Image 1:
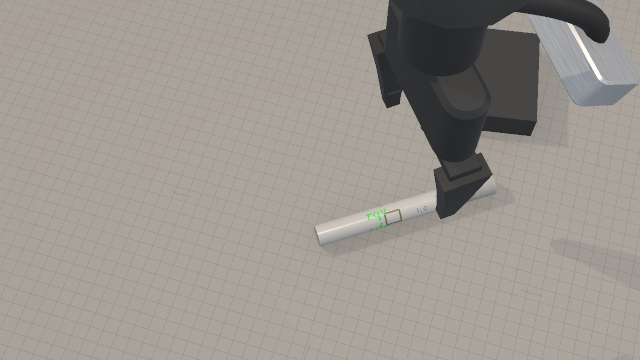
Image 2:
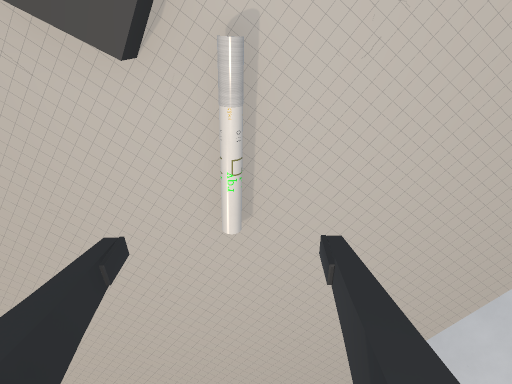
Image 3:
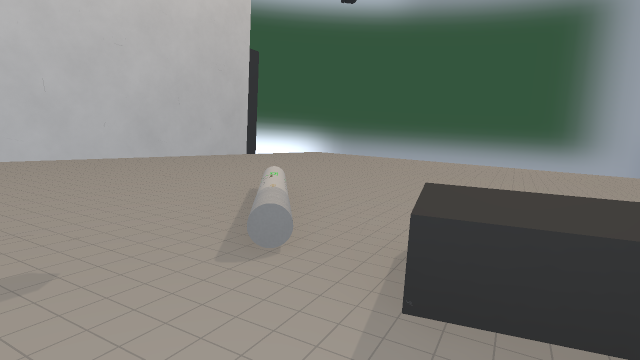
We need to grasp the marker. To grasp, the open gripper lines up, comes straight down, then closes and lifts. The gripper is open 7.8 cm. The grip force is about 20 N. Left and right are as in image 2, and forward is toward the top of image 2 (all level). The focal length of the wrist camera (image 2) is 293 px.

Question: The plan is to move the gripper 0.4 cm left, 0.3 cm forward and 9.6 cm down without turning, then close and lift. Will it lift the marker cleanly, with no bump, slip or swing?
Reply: No.
